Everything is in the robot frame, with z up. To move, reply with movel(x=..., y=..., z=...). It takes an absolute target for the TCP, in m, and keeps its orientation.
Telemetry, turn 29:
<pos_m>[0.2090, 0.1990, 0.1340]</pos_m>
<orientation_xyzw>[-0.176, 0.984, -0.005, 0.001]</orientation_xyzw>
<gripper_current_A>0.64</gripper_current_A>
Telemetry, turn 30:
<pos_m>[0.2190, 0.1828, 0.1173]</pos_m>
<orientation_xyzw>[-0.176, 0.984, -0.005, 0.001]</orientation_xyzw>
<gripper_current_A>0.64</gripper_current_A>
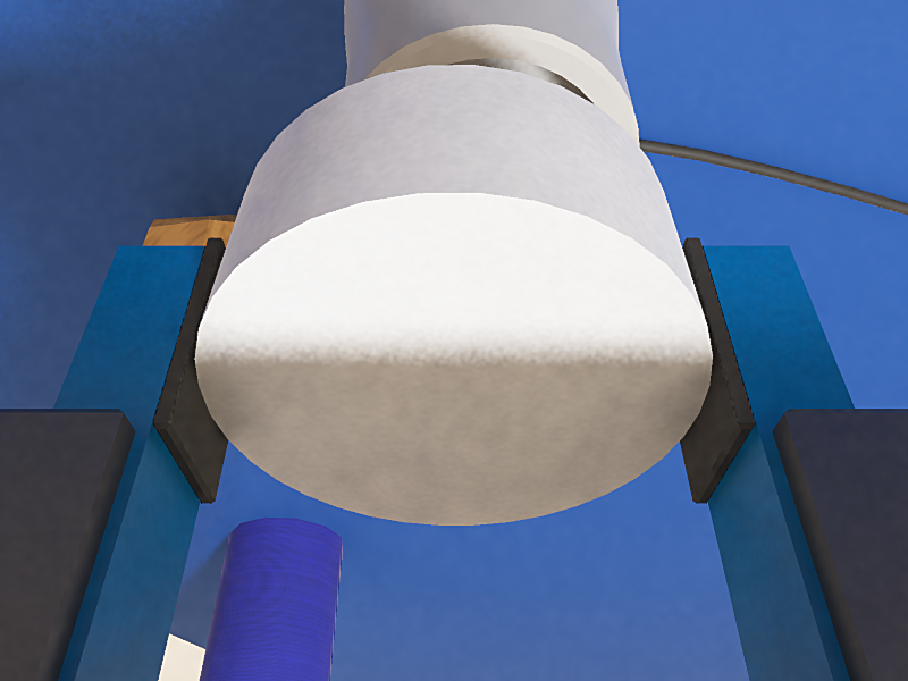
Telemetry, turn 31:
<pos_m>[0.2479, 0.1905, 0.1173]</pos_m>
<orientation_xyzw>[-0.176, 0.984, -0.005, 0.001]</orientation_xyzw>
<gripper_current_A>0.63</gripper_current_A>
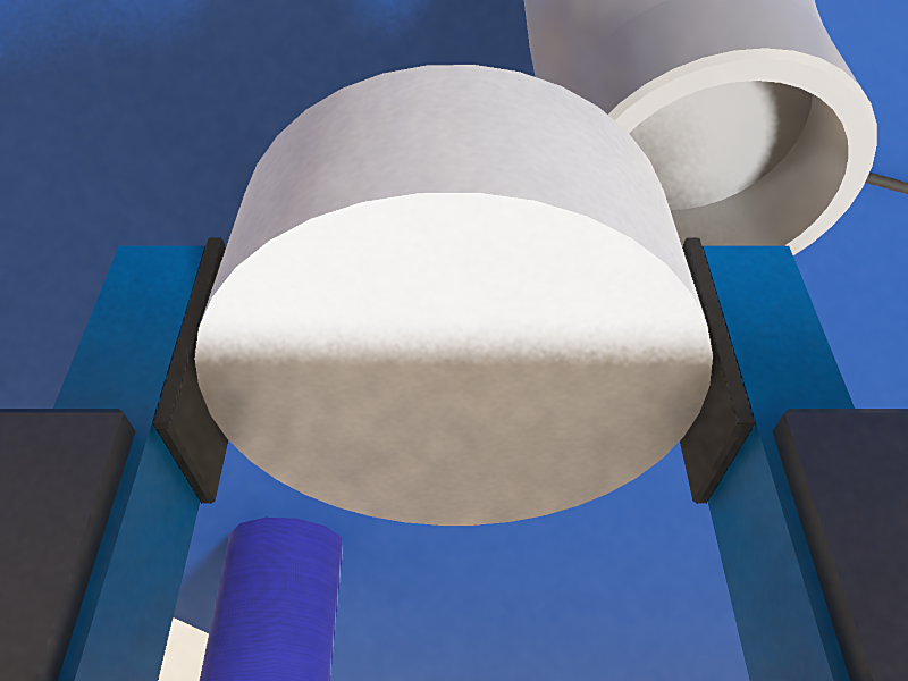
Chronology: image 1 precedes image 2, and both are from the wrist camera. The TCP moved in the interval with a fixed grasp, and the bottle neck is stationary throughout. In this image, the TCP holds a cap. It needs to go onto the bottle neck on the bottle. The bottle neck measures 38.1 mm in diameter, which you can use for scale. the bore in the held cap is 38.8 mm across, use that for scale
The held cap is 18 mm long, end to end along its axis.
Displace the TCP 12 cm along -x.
movel(x=0.1279, y=0.1905, z=0.1173)
